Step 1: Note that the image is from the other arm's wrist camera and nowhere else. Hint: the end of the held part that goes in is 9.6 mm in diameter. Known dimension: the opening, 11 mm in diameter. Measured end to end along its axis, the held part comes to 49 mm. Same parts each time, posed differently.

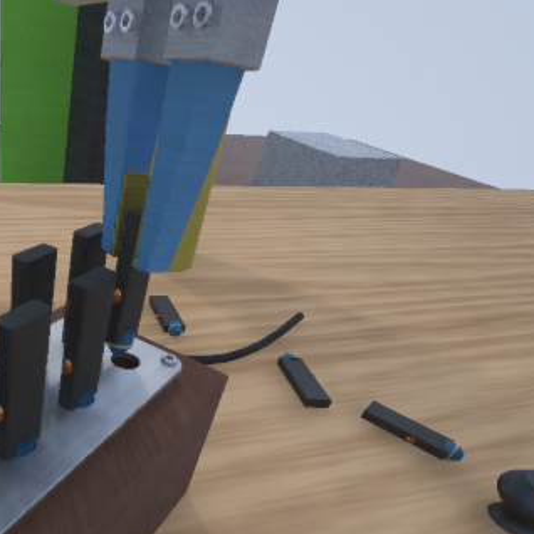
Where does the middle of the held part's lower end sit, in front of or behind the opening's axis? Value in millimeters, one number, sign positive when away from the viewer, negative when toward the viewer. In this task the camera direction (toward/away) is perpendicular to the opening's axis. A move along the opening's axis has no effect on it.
-3.1
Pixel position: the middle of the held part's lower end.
[117, 352]

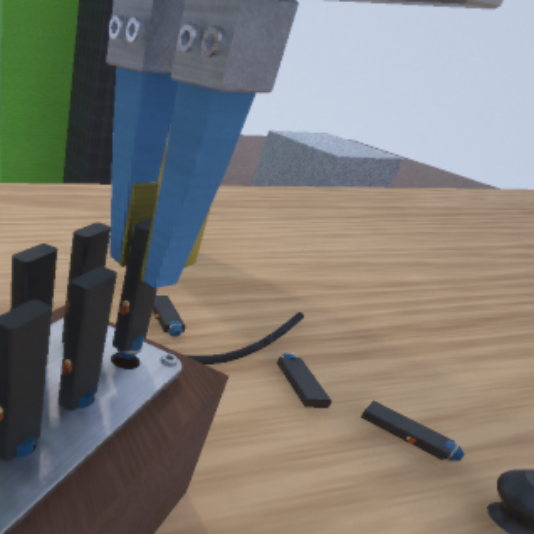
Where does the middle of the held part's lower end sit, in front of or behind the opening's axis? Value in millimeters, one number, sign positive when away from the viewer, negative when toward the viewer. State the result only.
0.0
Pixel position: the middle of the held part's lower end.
[126, 355]

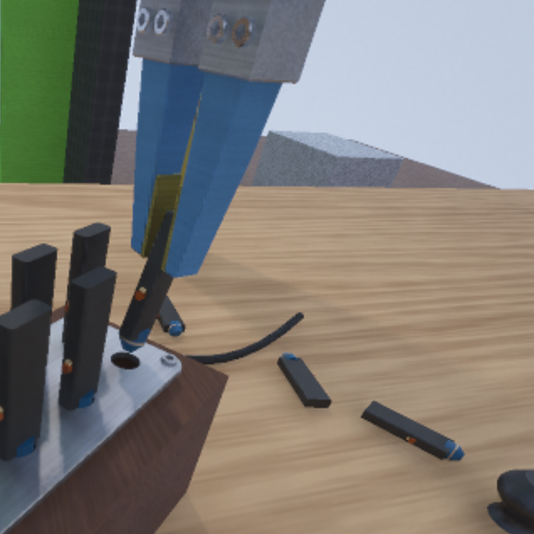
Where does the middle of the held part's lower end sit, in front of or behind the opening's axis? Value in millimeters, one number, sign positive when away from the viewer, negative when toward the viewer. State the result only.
0.0
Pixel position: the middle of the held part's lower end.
[127, 349]

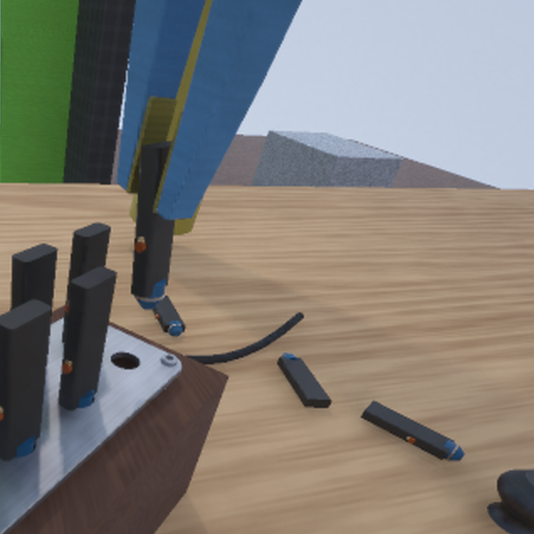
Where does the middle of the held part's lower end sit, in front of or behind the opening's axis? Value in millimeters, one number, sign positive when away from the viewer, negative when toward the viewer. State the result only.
-2.8
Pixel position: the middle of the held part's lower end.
[147, 307]

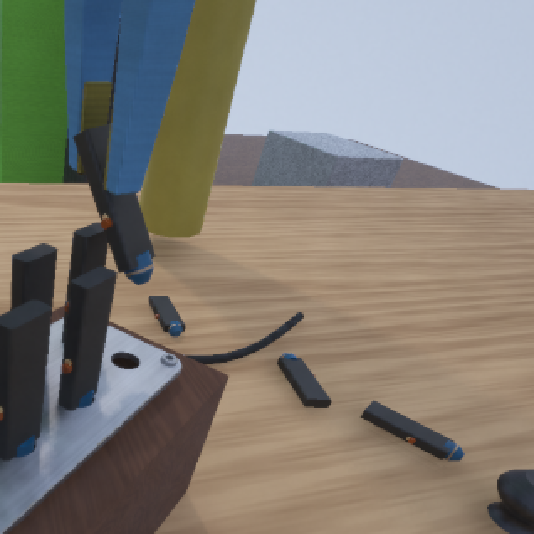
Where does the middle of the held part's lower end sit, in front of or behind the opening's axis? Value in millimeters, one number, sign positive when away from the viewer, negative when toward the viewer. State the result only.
1.9
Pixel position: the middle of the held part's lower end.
[143, 282]

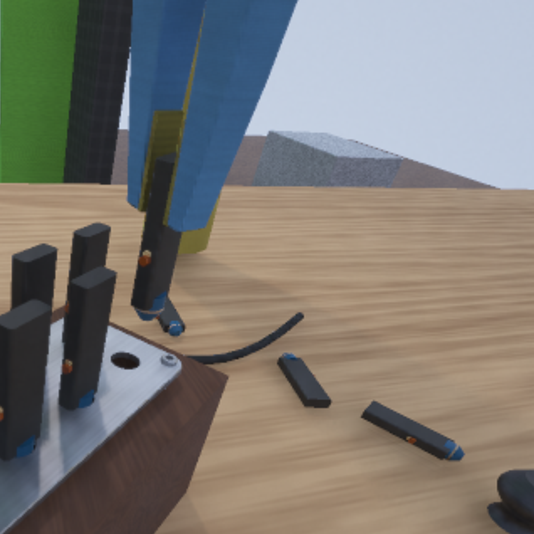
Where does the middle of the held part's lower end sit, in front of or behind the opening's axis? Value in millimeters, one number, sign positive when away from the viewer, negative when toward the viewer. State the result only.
-7.5
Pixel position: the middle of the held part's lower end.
[145, 317]

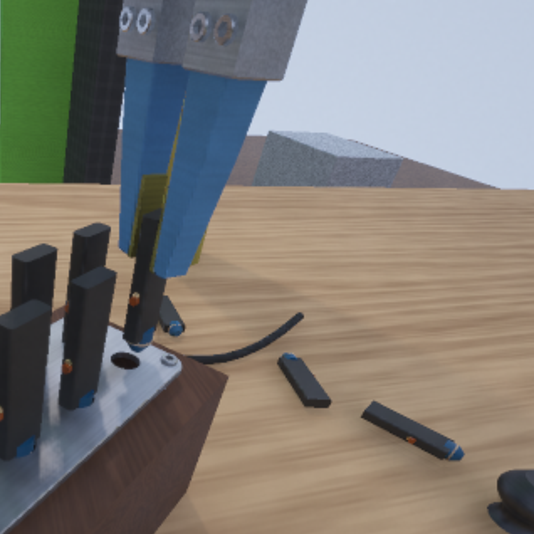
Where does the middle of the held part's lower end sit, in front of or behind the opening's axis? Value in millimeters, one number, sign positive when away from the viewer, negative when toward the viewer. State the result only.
2.2
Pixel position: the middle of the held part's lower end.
[136, 349]
